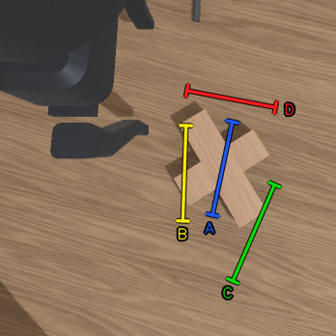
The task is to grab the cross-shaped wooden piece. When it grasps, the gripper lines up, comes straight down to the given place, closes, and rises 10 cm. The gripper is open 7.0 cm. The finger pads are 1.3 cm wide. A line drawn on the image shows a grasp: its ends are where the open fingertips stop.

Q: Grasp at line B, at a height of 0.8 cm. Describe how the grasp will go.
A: A finger hits the cross-shaped wooden piece on the way in.
